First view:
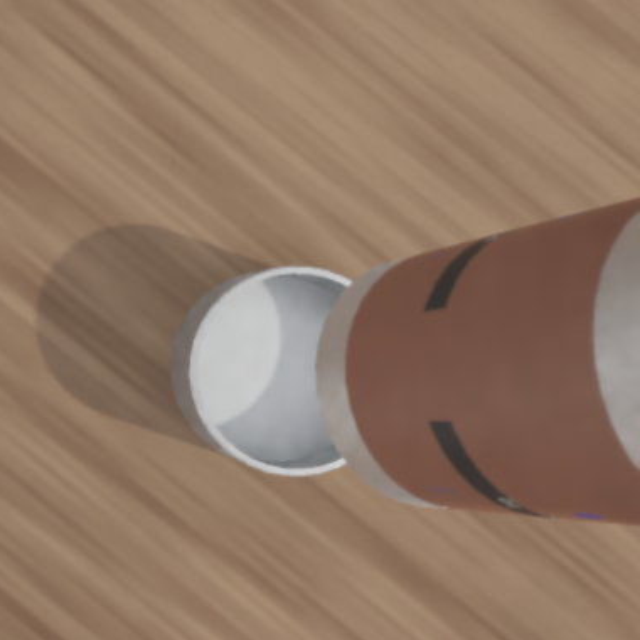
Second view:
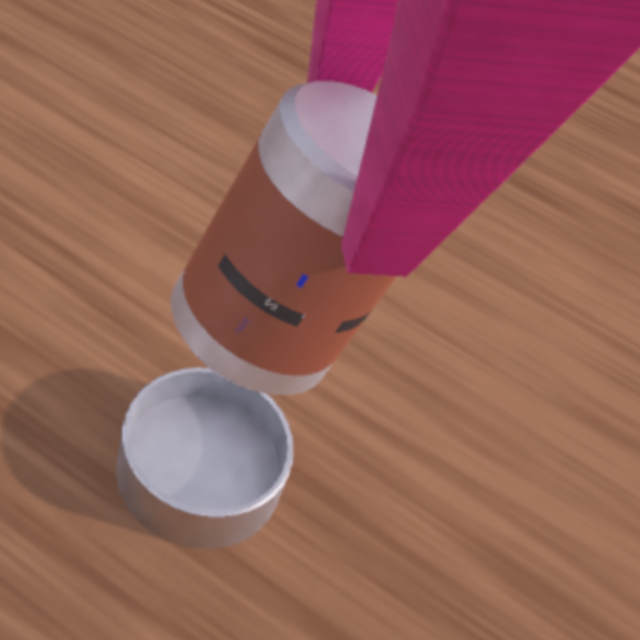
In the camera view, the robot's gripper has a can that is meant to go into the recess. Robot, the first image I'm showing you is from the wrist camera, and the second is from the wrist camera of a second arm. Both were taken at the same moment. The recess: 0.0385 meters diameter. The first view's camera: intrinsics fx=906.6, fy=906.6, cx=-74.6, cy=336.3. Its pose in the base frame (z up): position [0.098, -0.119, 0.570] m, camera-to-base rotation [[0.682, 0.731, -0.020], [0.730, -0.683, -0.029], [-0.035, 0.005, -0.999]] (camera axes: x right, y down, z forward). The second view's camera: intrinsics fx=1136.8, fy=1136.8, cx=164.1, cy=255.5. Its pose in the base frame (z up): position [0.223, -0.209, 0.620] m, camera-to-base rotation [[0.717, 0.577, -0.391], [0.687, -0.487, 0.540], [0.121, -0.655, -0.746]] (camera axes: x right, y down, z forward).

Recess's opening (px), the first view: [297, 371]
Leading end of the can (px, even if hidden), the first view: [411, 382]
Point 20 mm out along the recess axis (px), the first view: [339, 376]
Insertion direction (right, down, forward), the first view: [0.04, -0.01, 1.00]
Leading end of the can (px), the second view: [246, 333]
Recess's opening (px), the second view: [208, 437]
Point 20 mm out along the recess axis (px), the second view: [222, 390]
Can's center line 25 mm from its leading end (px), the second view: [300, 250]
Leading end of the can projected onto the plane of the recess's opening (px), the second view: [216, 437]
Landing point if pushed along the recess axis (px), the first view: [306, 370]
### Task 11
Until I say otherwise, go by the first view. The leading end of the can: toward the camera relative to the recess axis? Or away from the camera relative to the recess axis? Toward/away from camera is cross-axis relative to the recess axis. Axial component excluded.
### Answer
Away
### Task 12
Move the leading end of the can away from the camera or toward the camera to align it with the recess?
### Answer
Toward
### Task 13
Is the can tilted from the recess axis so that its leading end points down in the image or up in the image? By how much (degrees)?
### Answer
8 deg down
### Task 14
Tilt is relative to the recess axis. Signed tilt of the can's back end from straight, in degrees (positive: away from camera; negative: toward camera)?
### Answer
+16°
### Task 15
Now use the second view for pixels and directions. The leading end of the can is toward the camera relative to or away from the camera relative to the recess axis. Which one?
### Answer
Away
